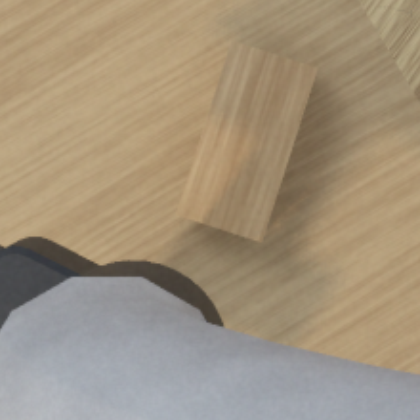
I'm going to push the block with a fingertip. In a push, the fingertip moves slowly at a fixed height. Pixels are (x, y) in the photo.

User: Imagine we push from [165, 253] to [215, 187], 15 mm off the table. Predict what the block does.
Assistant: It slides along with almost no turn.
